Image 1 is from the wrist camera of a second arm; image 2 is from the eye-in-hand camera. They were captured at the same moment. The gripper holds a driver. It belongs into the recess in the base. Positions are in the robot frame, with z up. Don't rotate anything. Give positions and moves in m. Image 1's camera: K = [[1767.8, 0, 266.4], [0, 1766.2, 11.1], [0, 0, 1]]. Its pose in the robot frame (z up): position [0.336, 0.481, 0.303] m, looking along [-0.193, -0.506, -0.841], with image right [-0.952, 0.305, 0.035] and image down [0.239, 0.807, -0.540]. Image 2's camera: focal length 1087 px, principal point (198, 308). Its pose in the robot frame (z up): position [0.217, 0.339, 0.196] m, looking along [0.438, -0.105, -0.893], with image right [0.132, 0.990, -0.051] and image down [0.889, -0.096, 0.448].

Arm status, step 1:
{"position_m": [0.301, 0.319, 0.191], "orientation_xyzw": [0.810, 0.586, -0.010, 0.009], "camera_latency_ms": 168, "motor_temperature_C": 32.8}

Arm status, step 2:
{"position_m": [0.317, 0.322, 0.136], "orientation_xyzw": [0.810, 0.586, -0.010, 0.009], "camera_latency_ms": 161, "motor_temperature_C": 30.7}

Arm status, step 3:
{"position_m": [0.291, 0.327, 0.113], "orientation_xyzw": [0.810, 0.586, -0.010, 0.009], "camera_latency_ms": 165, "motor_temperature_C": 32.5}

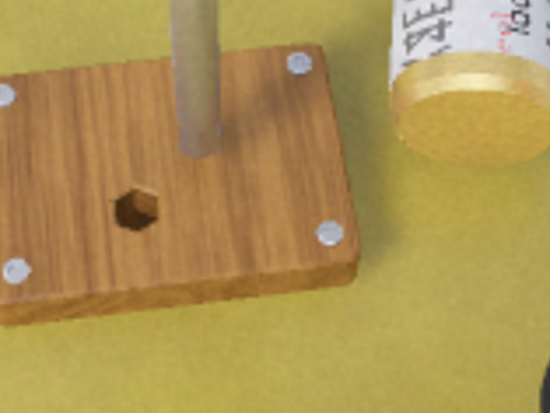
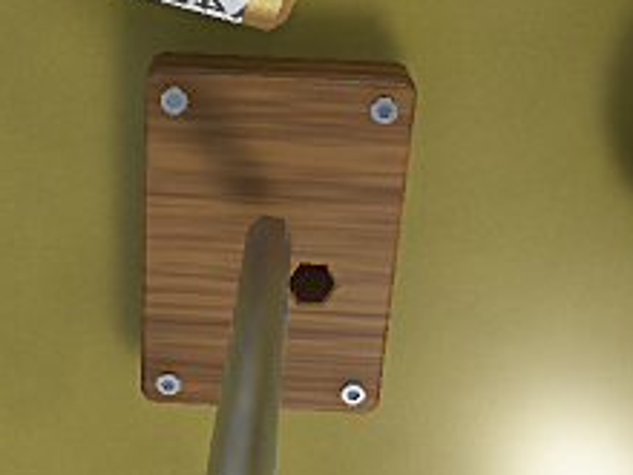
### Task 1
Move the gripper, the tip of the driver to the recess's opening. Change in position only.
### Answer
[0.014, 0.006, -0.007]
